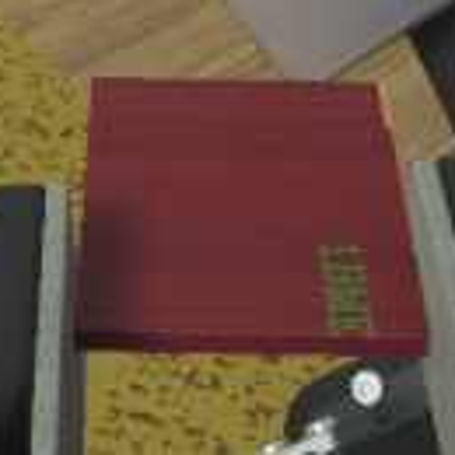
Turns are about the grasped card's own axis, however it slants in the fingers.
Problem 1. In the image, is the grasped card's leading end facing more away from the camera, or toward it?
Away
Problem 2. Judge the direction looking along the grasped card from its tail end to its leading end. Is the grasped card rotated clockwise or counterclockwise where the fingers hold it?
Clockwise
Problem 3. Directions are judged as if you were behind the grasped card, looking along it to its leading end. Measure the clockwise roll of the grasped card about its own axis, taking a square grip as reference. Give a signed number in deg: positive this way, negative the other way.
5
